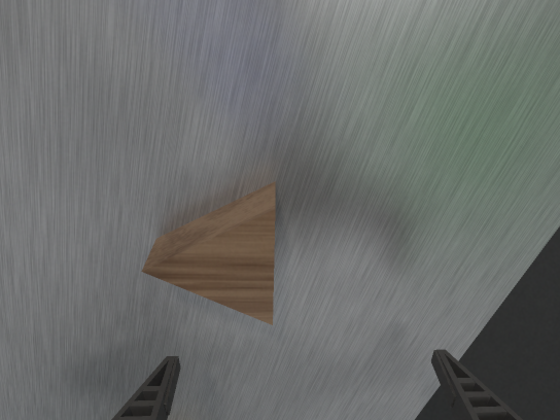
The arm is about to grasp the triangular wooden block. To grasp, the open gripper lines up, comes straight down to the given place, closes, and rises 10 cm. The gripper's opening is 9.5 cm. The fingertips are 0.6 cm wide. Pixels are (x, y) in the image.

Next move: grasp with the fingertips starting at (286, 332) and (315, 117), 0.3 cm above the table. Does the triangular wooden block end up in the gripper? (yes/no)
no
